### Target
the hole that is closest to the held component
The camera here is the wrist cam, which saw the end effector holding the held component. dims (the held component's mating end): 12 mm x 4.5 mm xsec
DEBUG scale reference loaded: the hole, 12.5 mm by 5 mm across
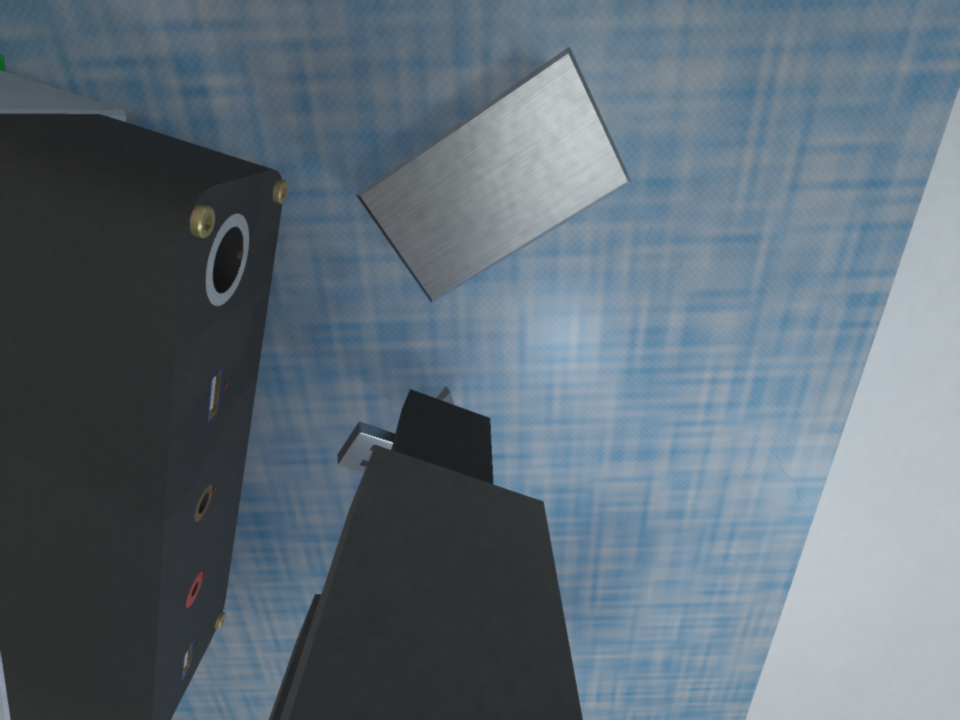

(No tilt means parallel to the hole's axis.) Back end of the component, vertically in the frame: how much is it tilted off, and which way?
3°, down
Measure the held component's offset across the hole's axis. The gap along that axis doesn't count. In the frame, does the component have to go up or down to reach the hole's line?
It has to go up in the frame.
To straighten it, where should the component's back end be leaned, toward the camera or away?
It should be leaned toward the camera.
